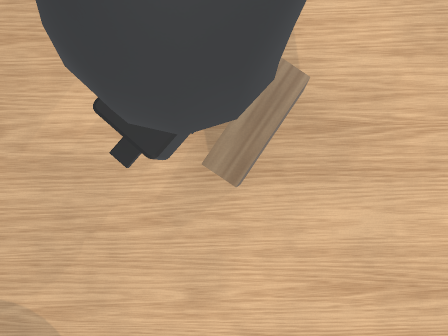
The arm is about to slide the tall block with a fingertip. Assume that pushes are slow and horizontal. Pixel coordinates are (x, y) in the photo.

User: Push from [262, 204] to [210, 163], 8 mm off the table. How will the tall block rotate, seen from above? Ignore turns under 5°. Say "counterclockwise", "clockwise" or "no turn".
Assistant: clockwise
